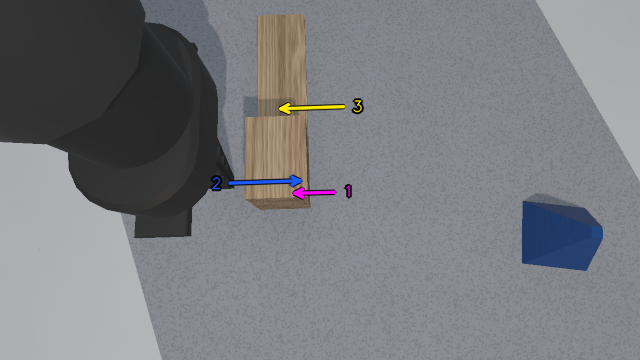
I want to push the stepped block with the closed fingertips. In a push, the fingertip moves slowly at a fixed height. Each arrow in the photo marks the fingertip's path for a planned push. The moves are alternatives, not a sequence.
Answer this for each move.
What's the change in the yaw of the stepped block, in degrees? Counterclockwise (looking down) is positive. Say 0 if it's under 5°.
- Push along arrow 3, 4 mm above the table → 20
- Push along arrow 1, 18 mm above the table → -10
